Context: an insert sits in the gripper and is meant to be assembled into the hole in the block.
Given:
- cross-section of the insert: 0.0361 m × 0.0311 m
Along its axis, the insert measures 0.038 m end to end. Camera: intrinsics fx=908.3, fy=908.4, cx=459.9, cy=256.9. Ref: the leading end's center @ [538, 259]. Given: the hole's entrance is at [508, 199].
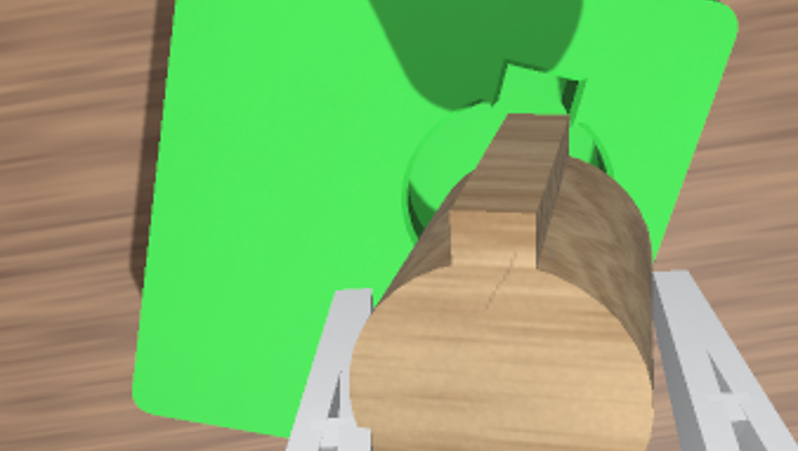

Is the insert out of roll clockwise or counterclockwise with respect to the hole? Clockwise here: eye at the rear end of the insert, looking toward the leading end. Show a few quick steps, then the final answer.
Across its leading end, its midline runs from [430, 254] to [651, 264]
Matched to the hole, that would run from [433, 227] to [645, 292]
So it's rolled about 16° counterclockwise
Answer: Counterclockwise

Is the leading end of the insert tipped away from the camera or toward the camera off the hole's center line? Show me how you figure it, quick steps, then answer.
Leading end at [538, 259]
30 mm back along its center line: [507, 364]
If it were straight, that would be at [570, 375]
The difference has a component of 21.7 px toward the camera
At about 7.79 px/mm, that's 21.7 / 7.79 = 2.8 mm
Its rear end leans asin(2.8 / 30) = 5° that way, so its leading end points away from the camera
Answer: Away

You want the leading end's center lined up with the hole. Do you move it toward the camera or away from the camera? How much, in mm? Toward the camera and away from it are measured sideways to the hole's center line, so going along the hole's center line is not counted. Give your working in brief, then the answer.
Leading end at [538, 259], hole at [508, 199]
Gap along the axis ≈ 32.8 mm
Pushed straight in, it lands at [516, 178]
Its miss has a component of 18.7 px toward the camera
Scale that way ≈ 5.41 px/mm
Offset = 18.7 / 5.41 = 3.5 mm
Answer: Away, 3.5 mm

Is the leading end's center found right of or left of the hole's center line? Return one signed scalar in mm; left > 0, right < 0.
-2.2

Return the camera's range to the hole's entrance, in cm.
15.8 cm

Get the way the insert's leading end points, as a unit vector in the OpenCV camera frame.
[0.19, -0.38, 0.91]

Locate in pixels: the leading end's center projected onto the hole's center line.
[528, 284]

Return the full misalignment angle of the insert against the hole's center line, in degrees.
13°
